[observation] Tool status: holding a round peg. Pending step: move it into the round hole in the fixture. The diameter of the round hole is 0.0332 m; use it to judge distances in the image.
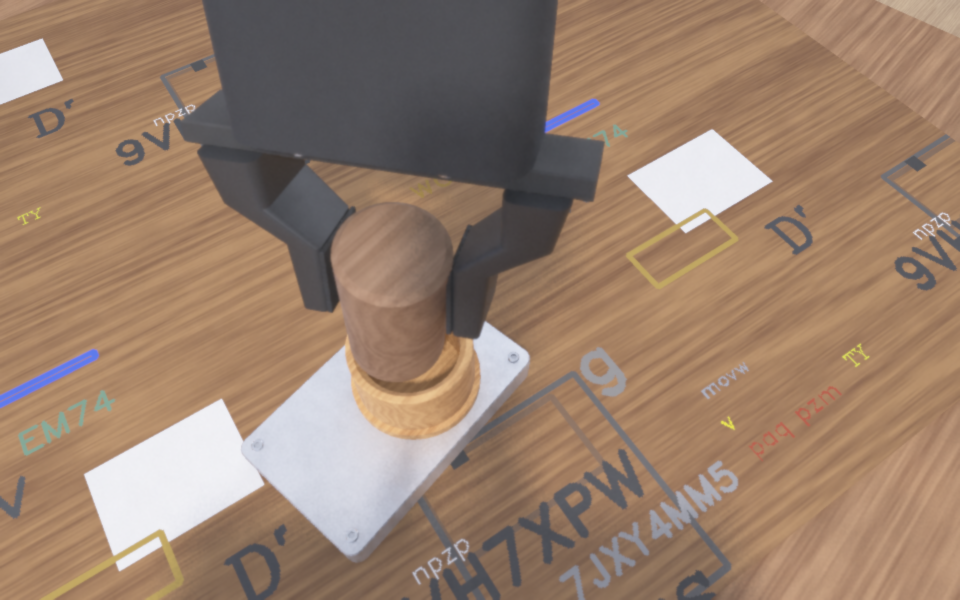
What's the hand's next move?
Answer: Tilt the round peg's upper end 4.3° left and 6.3° away from the camera, pivoting on its leading end. Shift the round peg 0.34 cm right and 0.14 cm towards the camera. Then slide it straight in.
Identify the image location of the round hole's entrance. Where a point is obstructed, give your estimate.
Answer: [409, 343]
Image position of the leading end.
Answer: [397, 339]
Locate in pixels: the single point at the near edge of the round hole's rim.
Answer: [419, 388]
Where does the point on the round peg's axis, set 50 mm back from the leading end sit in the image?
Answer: [393, 264]
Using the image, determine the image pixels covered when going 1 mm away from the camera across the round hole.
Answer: 2.7
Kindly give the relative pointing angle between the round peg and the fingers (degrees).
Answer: 23.2°
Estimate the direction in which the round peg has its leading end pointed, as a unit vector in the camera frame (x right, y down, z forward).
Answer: [-0.09, 0.44, 0.89]
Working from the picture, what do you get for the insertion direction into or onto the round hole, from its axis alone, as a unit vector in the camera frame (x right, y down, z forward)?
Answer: [0.01, 0.52, 0.86]
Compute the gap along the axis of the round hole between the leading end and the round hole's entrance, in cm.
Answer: 0.19 cm
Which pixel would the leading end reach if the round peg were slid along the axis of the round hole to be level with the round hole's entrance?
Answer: [398, 342]
